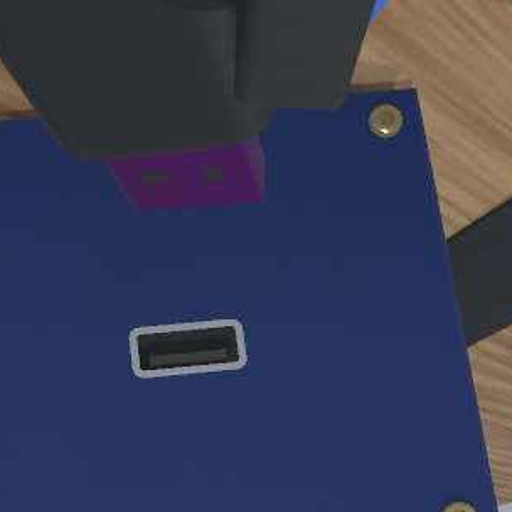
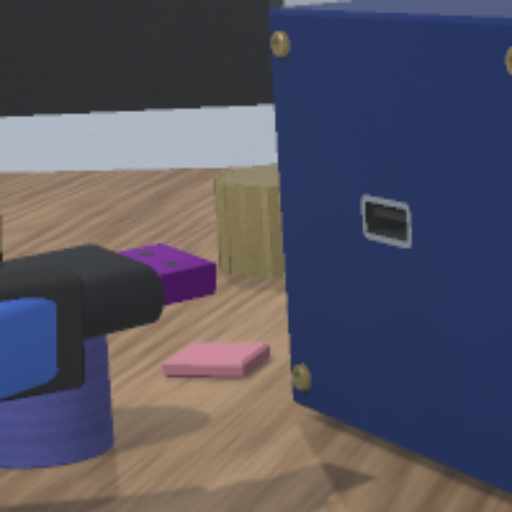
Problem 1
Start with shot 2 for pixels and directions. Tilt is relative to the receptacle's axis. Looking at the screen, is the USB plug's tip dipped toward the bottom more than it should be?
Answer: No
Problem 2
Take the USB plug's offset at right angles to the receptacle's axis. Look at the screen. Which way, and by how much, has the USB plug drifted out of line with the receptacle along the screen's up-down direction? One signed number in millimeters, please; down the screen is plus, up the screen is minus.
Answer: +2 mm
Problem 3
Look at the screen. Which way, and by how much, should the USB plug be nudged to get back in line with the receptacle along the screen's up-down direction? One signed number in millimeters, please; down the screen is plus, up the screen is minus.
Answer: -2 mm
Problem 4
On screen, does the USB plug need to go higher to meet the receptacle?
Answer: Yes
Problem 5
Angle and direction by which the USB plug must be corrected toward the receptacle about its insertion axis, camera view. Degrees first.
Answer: 9° counterclockwise
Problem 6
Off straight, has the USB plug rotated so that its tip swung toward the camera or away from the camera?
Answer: Away from the camera
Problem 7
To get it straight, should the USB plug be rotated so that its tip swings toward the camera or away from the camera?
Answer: Toward the camera
